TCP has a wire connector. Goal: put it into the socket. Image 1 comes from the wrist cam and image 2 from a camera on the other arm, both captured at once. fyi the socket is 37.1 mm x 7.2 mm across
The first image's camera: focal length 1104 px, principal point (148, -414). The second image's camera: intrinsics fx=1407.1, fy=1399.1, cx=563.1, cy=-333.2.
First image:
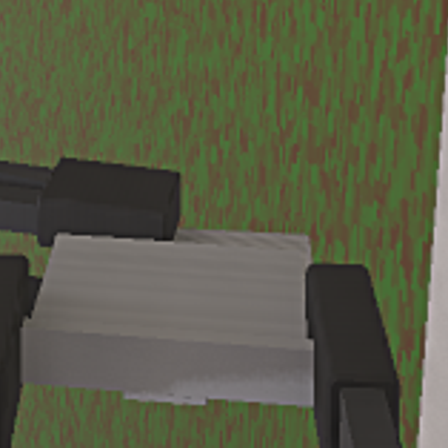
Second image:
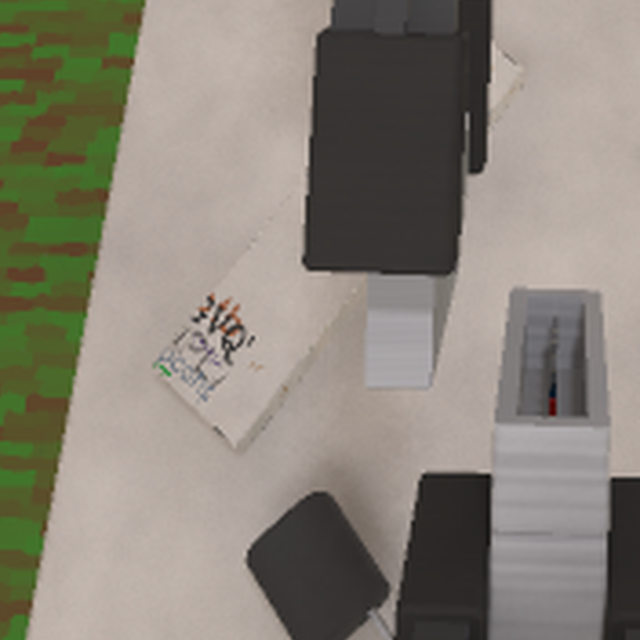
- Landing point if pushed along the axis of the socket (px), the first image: (178, 251)
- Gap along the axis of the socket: 3 mm
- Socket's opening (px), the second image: (554, 348)
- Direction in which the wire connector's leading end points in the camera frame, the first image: [0.09, 0.01, 1.00]
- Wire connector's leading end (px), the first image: (177, 263)
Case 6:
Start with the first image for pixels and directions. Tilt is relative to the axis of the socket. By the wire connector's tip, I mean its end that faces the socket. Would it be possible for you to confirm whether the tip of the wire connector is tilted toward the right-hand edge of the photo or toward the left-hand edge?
It is tilted toward the right-hand edge.
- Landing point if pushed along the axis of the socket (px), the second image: (416, 348)
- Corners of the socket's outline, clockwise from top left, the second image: (527, 294), (584, 295), (588, 418), (516, 415)
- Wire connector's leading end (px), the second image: (417, 321)
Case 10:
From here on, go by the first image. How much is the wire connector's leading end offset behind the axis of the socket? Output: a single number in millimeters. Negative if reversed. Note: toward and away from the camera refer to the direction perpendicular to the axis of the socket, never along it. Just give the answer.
-15
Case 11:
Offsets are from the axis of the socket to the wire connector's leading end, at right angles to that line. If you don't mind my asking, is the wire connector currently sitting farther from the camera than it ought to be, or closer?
closer
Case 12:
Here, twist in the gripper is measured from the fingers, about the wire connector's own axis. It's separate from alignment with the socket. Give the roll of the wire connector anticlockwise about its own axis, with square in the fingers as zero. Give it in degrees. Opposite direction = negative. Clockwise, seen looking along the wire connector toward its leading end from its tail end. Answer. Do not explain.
0
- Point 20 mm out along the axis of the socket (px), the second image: (559, 167)
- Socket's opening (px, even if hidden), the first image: (184, 354)
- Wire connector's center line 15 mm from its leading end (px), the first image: (170, 329)
